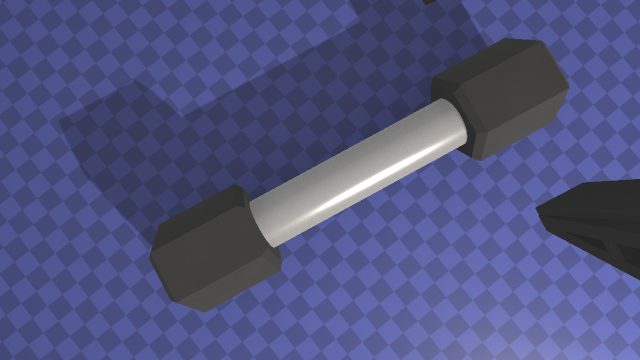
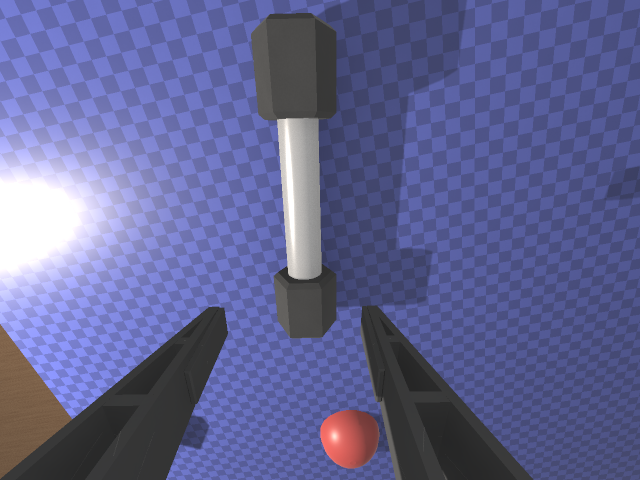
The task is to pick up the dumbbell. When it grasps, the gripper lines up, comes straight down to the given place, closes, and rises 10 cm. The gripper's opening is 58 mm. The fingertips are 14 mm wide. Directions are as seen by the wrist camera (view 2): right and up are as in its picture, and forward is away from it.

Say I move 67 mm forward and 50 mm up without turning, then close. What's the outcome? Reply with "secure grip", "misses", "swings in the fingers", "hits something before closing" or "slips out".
secure grip

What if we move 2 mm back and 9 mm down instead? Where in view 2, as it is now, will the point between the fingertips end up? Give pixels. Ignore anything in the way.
(293, 343)

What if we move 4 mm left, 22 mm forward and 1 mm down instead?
(290, 310)

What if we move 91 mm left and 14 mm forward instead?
(108, 311)

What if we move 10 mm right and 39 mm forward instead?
(318, 300)
